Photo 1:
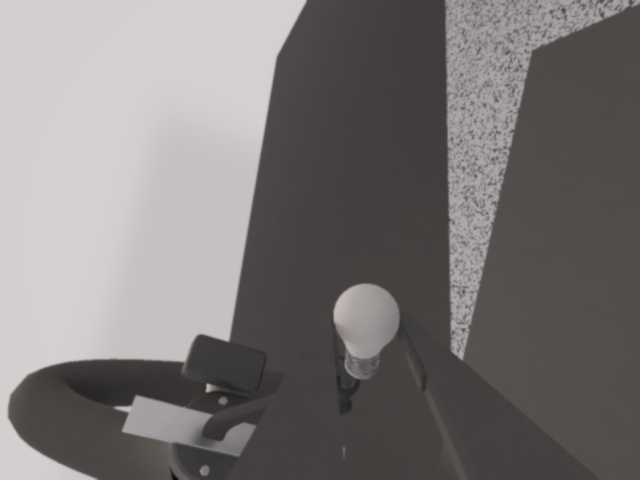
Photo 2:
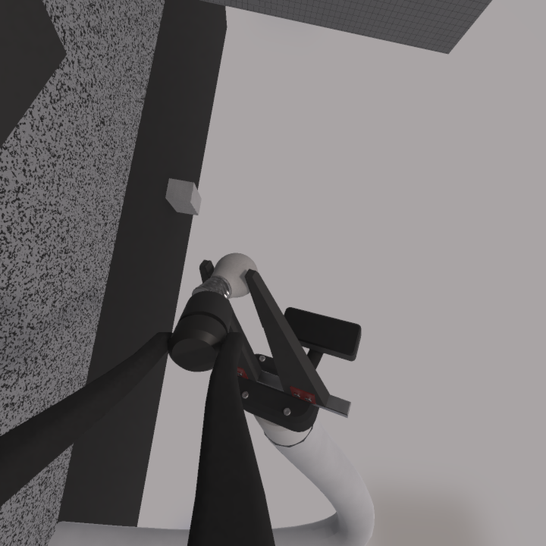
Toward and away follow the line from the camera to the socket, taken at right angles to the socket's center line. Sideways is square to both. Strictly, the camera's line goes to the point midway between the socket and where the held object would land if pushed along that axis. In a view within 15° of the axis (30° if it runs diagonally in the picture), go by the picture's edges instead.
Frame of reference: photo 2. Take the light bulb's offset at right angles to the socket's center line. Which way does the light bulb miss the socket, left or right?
left
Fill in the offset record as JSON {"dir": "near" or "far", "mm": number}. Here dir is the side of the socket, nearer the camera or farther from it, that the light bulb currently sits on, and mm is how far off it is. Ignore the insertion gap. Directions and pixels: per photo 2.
{"dir": "far", "mm": 2.7}
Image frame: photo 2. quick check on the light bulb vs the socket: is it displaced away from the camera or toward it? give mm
away from the camera, 2.7 mm
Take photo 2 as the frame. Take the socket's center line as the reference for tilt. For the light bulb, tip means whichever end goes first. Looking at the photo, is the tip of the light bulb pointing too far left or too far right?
It's pointing too far left.
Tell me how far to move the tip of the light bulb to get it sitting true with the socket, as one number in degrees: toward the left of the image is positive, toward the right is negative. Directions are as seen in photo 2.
-24°
